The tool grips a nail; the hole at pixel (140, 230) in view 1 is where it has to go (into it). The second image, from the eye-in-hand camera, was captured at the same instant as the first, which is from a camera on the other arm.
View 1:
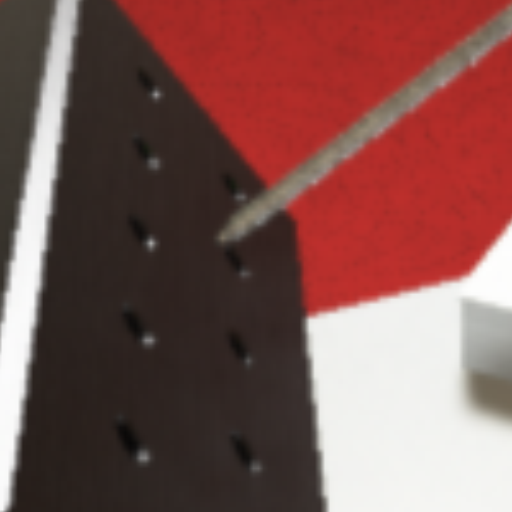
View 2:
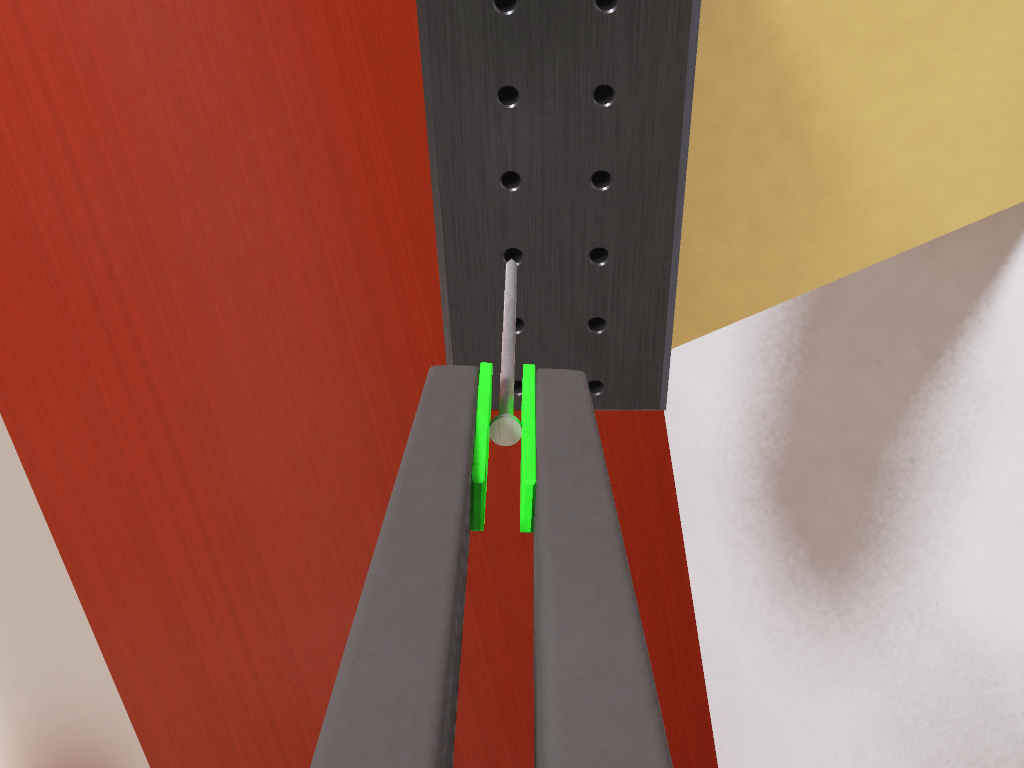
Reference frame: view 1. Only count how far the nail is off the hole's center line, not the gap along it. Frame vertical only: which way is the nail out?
Toward the bottom
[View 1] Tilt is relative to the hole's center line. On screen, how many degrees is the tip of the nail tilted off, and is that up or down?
4°, down
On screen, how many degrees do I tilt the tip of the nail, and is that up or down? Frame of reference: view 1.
4°, up
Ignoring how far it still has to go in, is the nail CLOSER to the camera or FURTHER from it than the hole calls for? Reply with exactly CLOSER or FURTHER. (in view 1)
CLOSER
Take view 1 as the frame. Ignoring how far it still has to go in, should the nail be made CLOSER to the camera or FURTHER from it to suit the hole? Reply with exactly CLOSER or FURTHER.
FURTHER
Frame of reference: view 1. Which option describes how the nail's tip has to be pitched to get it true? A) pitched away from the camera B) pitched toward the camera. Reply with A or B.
A
